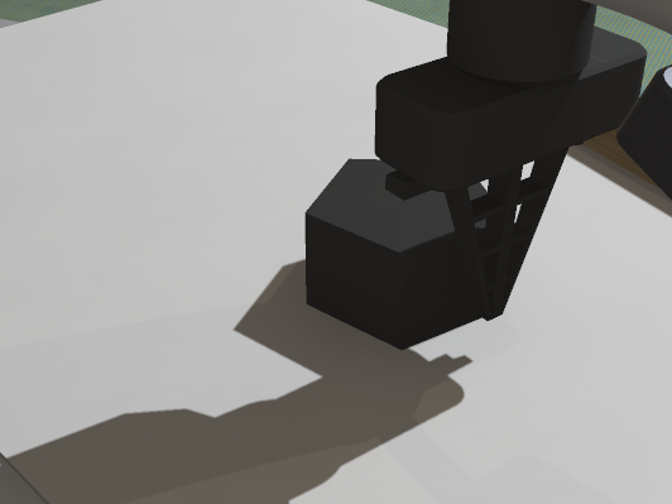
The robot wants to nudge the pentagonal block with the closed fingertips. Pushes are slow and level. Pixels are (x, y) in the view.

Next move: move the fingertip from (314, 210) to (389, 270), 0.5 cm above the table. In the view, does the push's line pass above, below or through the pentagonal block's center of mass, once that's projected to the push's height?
Through it

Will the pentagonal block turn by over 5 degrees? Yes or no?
No
